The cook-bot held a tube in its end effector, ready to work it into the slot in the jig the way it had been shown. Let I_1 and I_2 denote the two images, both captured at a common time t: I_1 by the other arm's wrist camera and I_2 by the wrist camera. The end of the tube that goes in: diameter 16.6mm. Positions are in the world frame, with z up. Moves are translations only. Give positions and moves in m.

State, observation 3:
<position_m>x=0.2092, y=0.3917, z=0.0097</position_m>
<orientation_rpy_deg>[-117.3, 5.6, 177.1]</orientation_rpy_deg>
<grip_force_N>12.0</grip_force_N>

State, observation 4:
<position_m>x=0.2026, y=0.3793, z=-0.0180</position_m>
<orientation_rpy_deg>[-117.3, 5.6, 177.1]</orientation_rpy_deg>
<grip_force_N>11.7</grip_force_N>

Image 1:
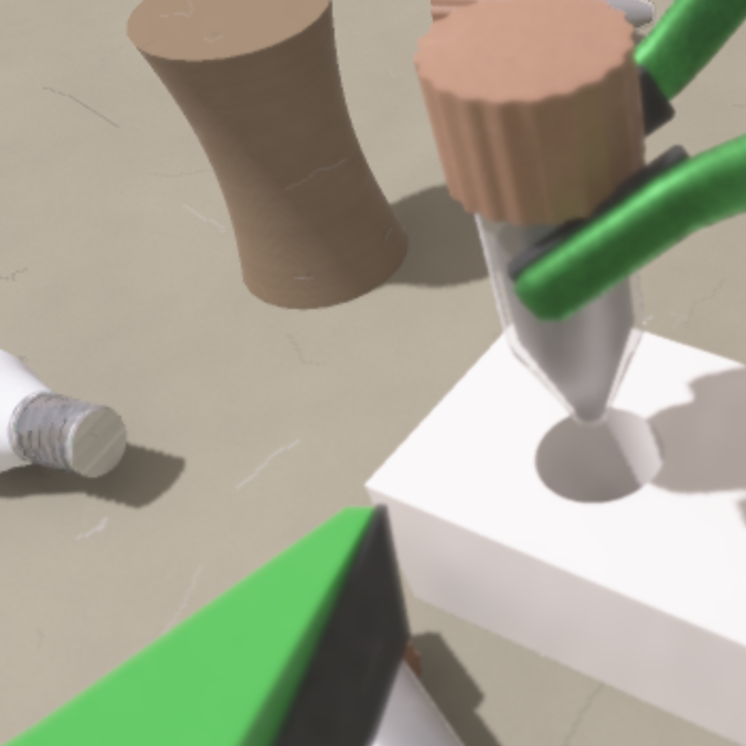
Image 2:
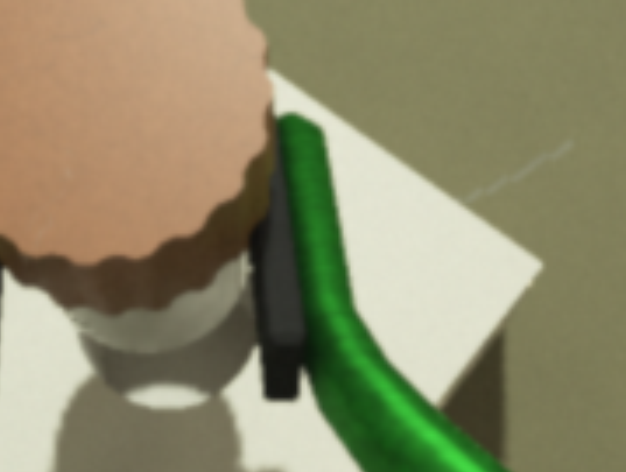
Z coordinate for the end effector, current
-0.0180 m
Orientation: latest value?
[-117.3, 5.6, 177.1]
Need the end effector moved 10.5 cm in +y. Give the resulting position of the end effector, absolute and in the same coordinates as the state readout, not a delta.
x=0.2026, y=0.4843, z=-0.0180
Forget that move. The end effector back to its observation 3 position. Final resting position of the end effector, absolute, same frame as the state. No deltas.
x=0.2092, y=0.3917, z=0.0097
